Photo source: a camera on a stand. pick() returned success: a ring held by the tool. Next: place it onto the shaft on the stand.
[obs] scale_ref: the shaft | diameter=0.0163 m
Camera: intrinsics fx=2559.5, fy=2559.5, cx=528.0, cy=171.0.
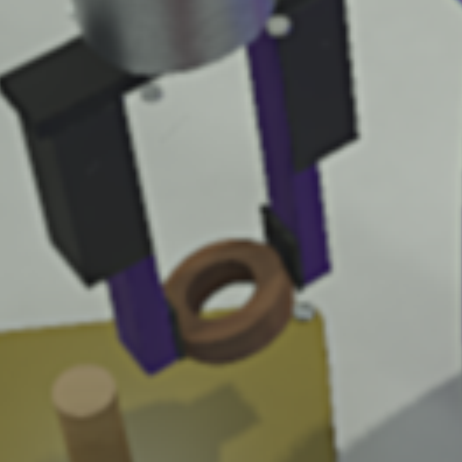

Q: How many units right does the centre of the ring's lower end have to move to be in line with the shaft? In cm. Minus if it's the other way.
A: -4.21
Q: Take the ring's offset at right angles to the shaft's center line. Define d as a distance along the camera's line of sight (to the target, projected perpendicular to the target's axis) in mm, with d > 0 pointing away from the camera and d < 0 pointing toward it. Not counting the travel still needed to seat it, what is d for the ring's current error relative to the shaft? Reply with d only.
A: 10.3
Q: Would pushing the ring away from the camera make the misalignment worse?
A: Yes
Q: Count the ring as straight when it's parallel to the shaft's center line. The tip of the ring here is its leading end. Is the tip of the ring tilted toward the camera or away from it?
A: toward
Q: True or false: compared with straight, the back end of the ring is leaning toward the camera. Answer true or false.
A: false
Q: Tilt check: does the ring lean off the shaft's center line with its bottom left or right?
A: Right
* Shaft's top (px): (83, 390)
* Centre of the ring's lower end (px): (233, 313)
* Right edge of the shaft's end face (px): (114, 383)
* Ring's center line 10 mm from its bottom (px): (220, 289)
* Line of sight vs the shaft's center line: 37°
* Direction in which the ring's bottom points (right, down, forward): [0.26, 0.65, 0.71]
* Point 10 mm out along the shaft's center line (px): (77, 367)
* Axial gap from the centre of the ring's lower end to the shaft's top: 0.53 cm
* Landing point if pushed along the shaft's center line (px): (236, 325)
